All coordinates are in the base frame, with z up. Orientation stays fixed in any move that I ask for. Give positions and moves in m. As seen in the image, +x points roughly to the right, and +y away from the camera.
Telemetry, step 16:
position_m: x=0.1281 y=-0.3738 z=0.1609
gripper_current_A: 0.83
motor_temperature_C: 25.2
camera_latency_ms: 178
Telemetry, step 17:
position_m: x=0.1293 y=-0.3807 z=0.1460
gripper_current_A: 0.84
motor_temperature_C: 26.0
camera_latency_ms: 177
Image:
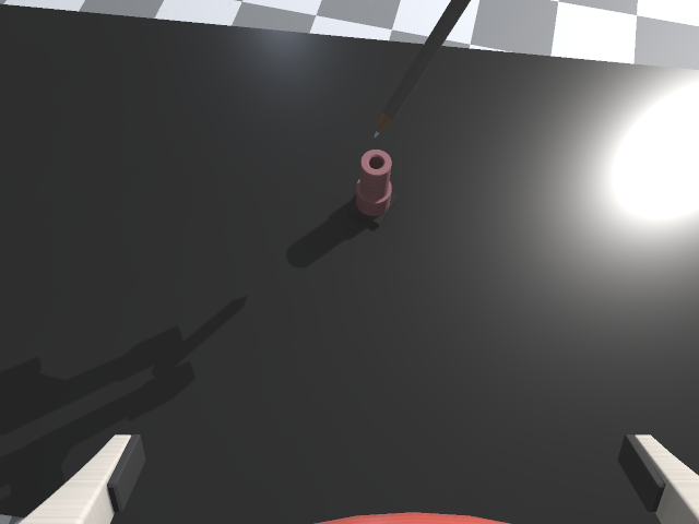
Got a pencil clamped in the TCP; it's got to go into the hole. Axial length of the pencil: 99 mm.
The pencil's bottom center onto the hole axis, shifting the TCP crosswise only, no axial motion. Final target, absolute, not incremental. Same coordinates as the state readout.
x=0.1312 y=-0.3768 z=0.1460

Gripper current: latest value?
0.84 A

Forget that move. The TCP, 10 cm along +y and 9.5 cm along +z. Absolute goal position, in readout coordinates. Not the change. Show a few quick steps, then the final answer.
Now at x=0.1293 y=-0.3807 z=0.1460
Move by x=0.0000 y=0.1000 z=0.0950
x: 0.1293 + 0.0000 = 0.1293
y: -0.3807 + 0.1000 = -0.2807
z: 0.1460 + 0.0950 = 0.2410
Final answer: x=0.1293 y=-0.2807 z=0.2410
